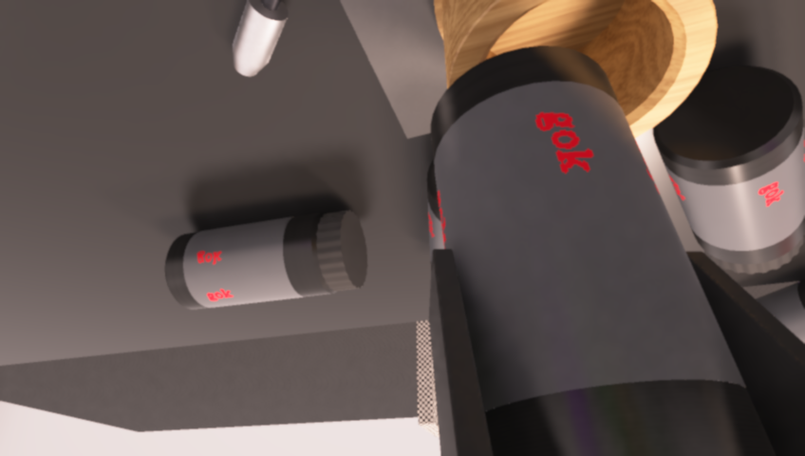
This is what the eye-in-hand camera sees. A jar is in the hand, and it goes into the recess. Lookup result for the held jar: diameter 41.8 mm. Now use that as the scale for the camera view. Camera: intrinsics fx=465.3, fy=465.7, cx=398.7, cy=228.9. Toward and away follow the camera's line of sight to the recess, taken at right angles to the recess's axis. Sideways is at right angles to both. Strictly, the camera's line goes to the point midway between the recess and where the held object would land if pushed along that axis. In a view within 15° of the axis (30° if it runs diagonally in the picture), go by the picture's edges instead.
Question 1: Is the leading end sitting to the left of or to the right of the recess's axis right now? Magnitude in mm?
Left, 14 mm
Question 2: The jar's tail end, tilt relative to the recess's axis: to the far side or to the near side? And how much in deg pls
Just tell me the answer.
Far side, 1°
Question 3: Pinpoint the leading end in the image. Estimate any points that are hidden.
[516, 116]
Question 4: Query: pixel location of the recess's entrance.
[573, 82]
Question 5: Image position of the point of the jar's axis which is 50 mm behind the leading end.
[569, 312]
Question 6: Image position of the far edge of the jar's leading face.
[531, 162]
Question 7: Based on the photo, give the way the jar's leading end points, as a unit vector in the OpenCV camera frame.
[-0.06, -0.84, 0.54]
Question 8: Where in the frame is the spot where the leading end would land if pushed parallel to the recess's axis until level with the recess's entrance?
[511, 89]
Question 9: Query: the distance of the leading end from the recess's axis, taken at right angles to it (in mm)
15 mm
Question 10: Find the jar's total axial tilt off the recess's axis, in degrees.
4°
